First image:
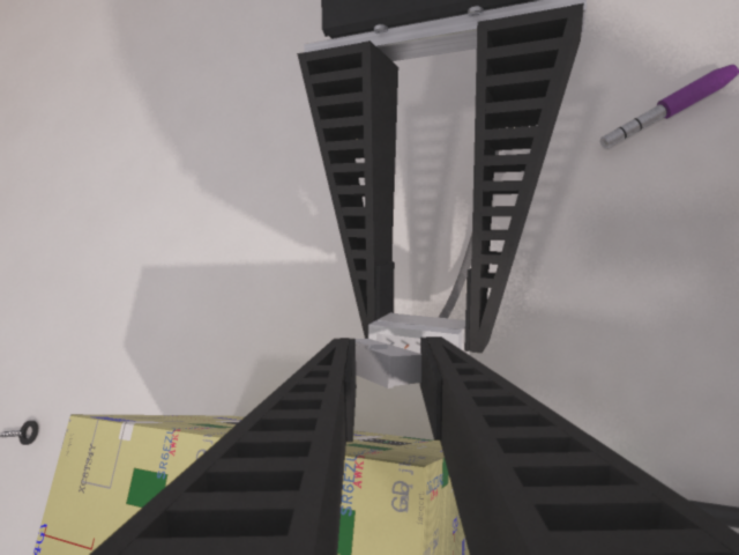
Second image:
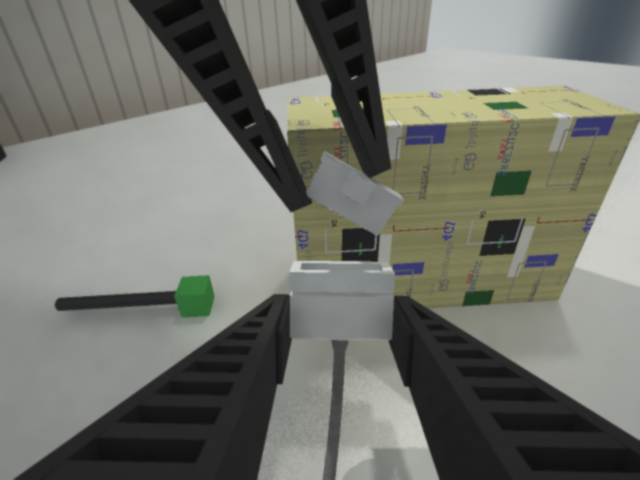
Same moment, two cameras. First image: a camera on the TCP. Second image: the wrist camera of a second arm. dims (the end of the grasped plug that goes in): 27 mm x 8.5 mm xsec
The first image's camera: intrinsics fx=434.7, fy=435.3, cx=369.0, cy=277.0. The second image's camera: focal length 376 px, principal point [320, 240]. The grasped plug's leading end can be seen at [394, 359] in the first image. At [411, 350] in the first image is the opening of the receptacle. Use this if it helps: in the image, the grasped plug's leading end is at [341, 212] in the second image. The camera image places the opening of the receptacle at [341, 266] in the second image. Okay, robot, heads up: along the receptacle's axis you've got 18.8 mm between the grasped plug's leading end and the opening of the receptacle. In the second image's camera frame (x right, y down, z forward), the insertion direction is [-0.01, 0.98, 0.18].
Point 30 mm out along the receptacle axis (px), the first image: [379, 377]
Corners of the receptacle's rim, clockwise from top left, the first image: [376, 333], [449, 342], [448, 367], [376, 357]
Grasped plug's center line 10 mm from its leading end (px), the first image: [369, 360]
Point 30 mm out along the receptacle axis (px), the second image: [342, 177]
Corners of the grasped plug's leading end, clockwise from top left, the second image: [306, 189], [375, 228], [377, 236], [303, 195]
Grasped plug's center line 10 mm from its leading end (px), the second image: [356, 186]
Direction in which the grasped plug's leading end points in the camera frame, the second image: [-0.48, 0.82, 0.31]
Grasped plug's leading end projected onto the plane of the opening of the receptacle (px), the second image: [340, 268]
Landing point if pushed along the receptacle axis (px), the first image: [412, 343]
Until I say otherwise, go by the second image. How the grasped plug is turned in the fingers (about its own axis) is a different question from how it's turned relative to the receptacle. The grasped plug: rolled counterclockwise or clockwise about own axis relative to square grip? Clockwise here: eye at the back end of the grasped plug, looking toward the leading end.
Clockwise
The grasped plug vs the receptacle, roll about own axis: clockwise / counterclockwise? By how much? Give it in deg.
0°
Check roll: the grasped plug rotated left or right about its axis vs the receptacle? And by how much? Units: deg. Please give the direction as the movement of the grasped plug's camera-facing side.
0°
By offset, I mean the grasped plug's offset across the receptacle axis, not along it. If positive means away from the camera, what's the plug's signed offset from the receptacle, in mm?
-2 mm
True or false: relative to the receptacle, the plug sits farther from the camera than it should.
False
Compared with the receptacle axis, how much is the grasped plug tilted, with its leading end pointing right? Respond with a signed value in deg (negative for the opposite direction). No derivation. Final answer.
-29
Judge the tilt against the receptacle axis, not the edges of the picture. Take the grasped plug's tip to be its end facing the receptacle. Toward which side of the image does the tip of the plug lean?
Left
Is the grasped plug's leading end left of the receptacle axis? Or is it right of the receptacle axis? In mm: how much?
0 mm
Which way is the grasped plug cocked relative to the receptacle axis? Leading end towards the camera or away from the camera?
Away
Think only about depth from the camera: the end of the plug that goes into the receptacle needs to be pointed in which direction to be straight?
Toward the camera
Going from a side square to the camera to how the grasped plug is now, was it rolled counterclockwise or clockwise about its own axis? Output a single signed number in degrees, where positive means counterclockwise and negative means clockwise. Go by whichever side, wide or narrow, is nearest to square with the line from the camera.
+8
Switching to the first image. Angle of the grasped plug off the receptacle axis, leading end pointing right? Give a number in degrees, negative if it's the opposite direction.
+29
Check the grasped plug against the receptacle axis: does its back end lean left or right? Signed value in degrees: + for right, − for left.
-29
